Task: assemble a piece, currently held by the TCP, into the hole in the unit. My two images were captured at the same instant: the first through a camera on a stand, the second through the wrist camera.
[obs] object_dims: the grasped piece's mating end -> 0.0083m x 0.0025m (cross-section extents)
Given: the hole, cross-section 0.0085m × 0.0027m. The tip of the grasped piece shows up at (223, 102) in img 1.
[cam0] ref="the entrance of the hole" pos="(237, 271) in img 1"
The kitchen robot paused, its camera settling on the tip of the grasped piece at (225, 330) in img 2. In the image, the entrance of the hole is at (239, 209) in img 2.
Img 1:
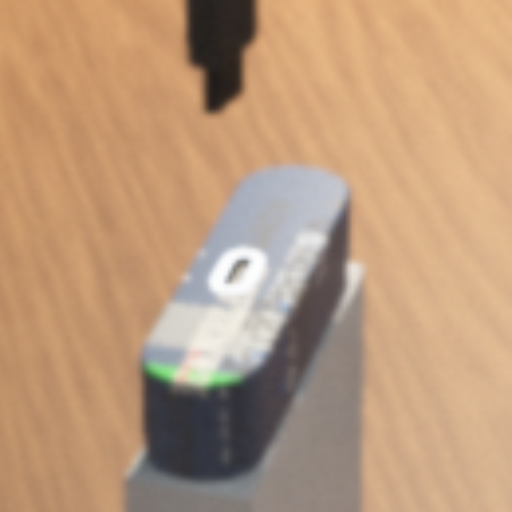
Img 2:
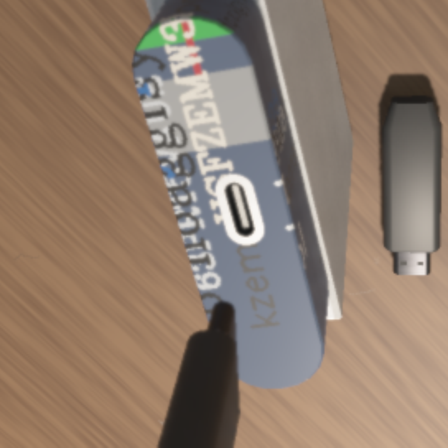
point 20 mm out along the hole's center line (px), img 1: (235, 132)
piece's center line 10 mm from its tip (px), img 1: (222, 28)
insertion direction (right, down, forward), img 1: [0.06, 0.86, 0.51]
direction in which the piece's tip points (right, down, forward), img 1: [0.06, 0.86, 0.51]
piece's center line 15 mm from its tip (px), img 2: (200, 435)
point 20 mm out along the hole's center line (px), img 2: (215, 306)
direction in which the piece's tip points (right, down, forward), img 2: [0.09, -0.38, 0.92]
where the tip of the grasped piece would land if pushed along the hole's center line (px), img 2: (253, 211)
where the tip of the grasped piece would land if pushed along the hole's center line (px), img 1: (226, 267)
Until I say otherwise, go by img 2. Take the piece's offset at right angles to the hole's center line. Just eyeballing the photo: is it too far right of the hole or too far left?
It's too far right.
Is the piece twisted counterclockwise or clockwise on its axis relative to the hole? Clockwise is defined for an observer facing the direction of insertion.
clockwise
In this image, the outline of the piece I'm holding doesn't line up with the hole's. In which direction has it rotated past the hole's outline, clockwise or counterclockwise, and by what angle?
Clockwise, 12°.
